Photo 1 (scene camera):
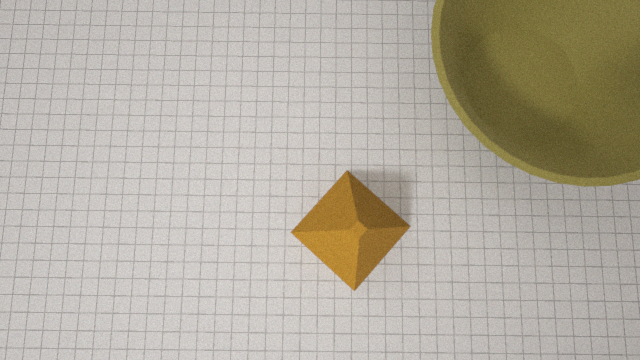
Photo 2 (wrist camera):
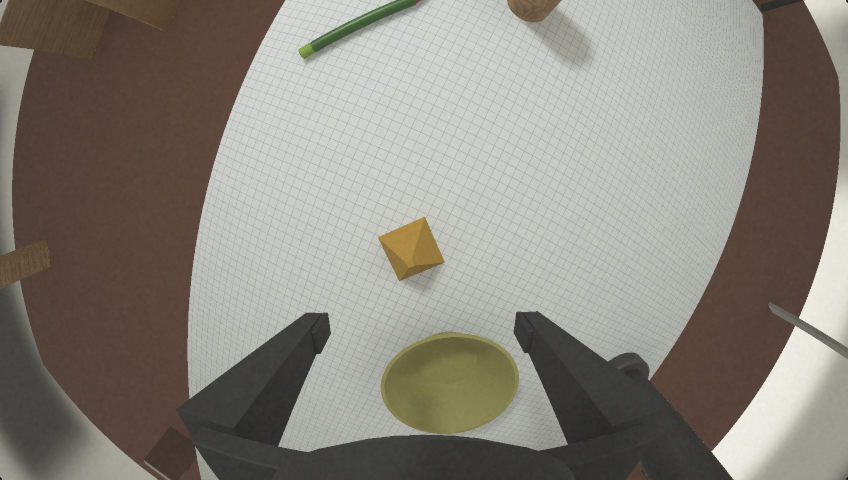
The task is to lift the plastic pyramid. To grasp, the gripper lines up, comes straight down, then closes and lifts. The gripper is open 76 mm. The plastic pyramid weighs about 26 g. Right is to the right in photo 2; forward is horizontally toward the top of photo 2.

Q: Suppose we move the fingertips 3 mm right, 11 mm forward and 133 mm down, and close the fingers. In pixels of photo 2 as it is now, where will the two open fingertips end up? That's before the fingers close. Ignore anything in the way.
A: [378, 230] and [471, 229]

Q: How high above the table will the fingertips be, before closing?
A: 14 mm

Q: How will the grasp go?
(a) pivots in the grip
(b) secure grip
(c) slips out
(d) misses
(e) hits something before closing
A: c

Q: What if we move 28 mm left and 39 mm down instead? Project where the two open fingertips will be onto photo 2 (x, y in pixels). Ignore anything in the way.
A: [301, 286] and [441, 288]

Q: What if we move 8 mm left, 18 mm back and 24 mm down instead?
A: [331, 329] and [481, 330]

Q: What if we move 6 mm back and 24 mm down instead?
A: [344, 310] and [499, 309]

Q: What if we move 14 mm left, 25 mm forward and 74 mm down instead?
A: [337, 227] and [460, 226]

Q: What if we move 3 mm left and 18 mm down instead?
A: [335, 304] and [498, 303]

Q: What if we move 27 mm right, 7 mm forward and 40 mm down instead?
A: [400, 275] and [541, 272]

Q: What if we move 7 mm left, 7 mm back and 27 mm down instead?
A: [332, 307] and [484, 308]
